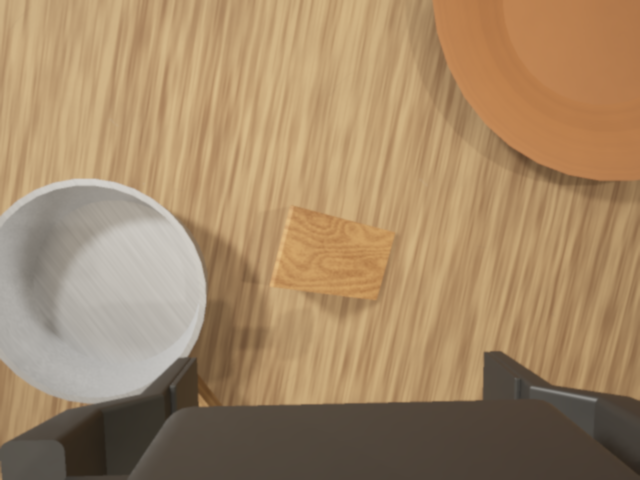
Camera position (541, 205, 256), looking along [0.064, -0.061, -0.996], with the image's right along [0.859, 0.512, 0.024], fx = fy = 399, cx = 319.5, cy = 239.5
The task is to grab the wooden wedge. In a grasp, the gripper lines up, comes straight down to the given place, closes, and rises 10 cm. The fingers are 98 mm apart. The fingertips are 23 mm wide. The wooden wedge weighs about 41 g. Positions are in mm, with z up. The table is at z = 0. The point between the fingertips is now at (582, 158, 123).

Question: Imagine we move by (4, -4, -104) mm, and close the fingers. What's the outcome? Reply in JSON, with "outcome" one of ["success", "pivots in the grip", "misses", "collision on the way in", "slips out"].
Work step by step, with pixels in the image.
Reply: Open fingertips: (249, 319) and (411, 316)
Their height above the table: 19 mm
Way in: clear.
Between the pads: nothing. They close 3 mm to the side of it.
Answer: {"outcome": "misses"}
